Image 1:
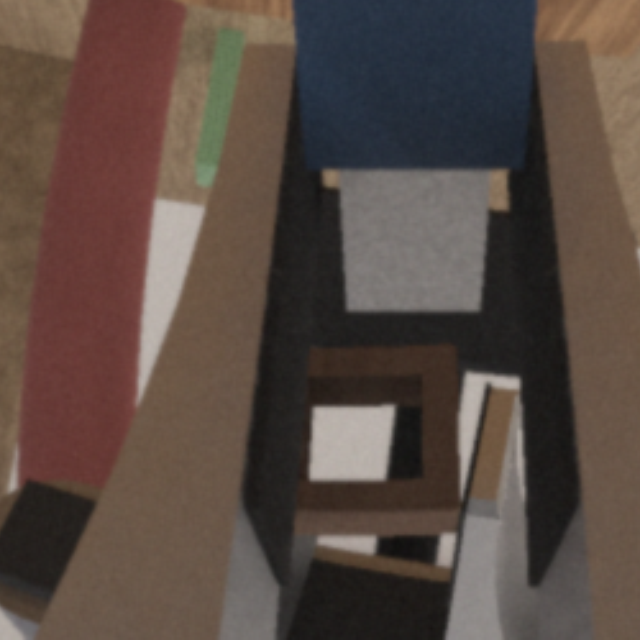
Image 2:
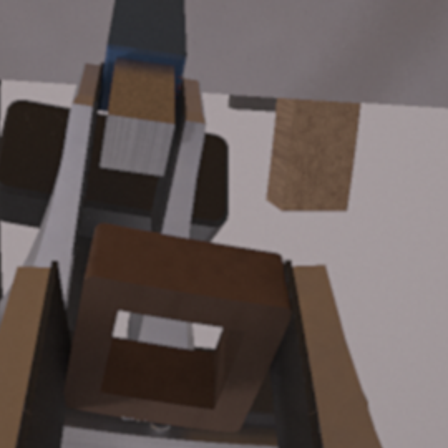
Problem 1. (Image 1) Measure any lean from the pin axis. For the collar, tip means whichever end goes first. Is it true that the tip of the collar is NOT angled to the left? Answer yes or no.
no

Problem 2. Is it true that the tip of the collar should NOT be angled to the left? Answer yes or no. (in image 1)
yes

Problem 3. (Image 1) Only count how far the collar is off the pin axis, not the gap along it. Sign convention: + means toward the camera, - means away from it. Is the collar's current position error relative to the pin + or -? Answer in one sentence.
The error is -.

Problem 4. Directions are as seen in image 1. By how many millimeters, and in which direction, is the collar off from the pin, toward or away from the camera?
3.8 mm away from the camera

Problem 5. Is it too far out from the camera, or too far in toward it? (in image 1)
Too far out from the camera, 3.8 mm.

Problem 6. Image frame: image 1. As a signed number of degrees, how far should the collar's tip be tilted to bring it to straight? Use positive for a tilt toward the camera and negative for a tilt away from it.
-8°

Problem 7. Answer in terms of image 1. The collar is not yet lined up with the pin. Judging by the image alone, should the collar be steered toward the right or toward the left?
Toward the right
